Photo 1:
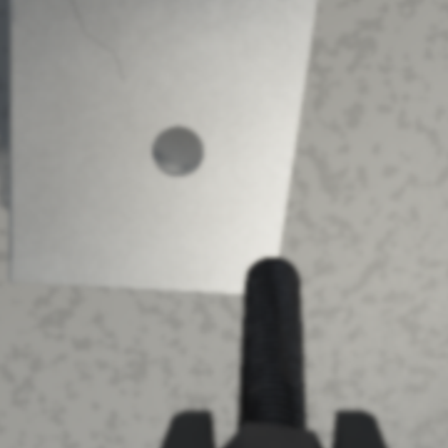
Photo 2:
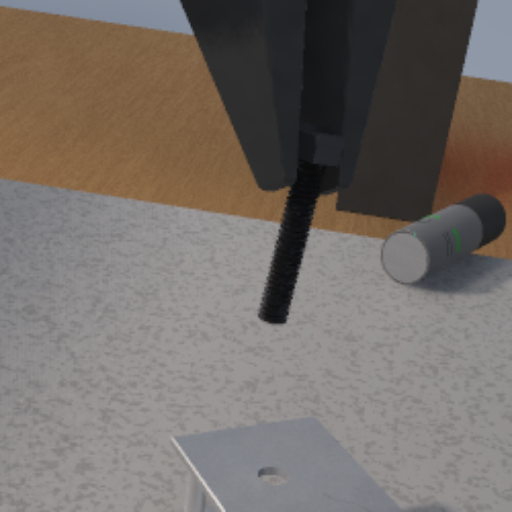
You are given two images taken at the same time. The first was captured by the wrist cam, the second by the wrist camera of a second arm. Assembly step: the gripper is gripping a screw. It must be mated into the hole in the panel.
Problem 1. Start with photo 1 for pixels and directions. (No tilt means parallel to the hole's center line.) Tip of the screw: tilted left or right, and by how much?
Right by 9°

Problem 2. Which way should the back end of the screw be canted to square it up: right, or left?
It should be canted right.

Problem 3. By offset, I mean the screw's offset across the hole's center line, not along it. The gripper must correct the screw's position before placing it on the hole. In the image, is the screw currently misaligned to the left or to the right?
To the right

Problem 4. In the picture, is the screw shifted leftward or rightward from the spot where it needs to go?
It's shifted rightward.
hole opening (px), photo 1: (178, 152)
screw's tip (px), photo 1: (272, 280)
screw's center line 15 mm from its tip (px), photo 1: (272, 358)
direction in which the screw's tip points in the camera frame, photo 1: [0.00, -0.57, 0.82]
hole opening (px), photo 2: (273, 476)
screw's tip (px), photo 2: (271, 319)
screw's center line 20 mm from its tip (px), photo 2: (296, 220)
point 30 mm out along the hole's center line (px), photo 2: (292, 354)
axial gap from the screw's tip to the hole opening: 39 mm
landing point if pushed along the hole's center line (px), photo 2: (248, 484)
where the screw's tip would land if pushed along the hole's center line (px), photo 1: (229, 146)

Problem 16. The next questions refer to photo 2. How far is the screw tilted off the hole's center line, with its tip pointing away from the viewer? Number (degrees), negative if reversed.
-6

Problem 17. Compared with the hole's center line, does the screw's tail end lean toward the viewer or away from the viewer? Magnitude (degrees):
6° away
